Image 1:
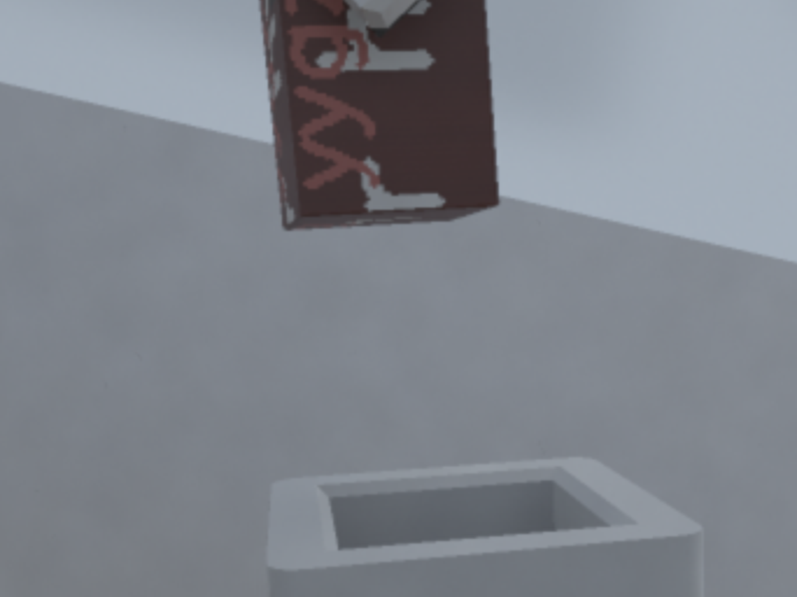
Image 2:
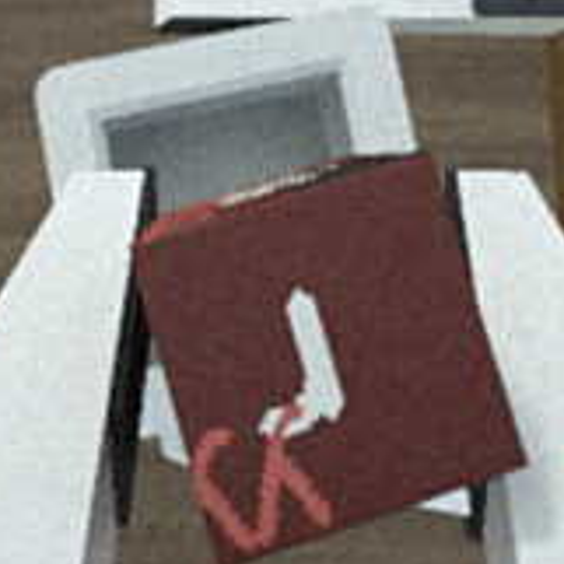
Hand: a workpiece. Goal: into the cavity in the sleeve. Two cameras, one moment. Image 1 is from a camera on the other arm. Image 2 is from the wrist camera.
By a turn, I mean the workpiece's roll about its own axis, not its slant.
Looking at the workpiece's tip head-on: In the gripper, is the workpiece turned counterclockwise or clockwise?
clockwise
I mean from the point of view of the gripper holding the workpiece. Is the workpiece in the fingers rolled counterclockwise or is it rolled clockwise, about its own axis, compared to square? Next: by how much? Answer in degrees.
counterclockwise, 17°
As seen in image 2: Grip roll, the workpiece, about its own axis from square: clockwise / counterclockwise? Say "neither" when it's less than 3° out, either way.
counterclockwise
